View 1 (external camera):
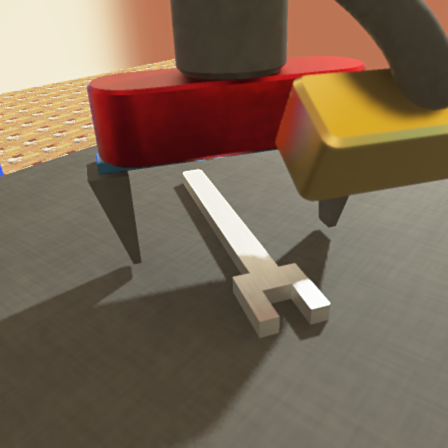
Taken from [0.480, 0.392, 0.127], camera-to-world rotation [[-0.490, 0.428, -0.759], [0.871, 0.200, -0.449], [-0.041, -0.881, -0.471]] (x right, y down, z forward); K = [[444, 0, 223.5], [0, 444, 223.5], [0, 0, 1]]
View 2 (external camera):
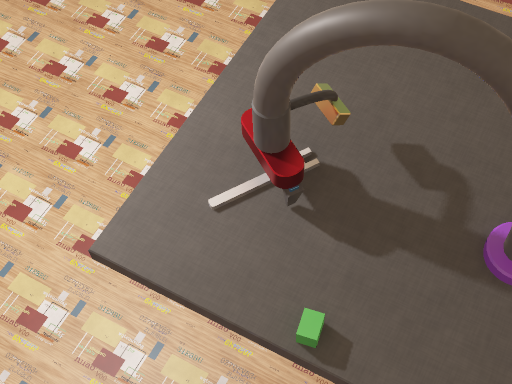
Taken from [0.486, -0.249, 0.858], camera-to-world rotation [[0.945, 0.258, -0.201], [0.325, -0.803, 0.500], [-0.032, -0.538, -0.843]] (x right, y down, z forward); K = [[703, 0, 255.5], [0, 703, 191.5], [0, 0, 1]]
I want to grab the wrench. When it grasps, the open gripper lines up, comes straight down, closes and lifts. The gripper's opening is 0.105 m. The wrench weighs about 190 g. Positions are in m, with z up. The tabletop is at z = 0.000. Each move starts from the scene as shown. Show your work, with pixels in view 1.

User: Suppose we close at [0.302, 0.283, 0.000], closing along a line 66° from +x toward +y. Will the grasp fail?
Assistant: Open fingertips: [170, 215] and [285, 292]
Their height above the table: 0.000 m
Way in: a finger hits the wrench at [294, 274].
Answer: Yes

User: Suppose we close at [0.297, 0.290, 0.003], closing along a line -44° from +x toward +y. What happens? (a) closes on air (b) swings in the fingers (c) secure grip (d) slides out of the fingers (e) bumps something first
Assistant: Open fingertips: [137, 261] and [320, 226]
Their height above the table: 0.003 m
Way in: clear.
The fingers overlap it by 0.006 m from their tips.
Width at the pads: 0.013 m
Once gripped, the pads press on it head-on.
Weight: about 190 g
Center of mass: [233, 233], 0.007 m horizontally from the middle of where it's gripped
The pads can hold that.
Answer: c

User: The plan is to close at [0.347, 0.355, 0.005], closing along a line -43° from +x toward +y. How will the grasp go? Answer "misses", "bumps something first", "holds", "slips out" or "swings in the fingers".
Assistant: Open fingertips: [189, 366] and [431, 304]
Their height above the table: 0.005 m
Way in: clear.
Between the pads: nothing. They close 0.004 m to the side of it.
Answer: misses
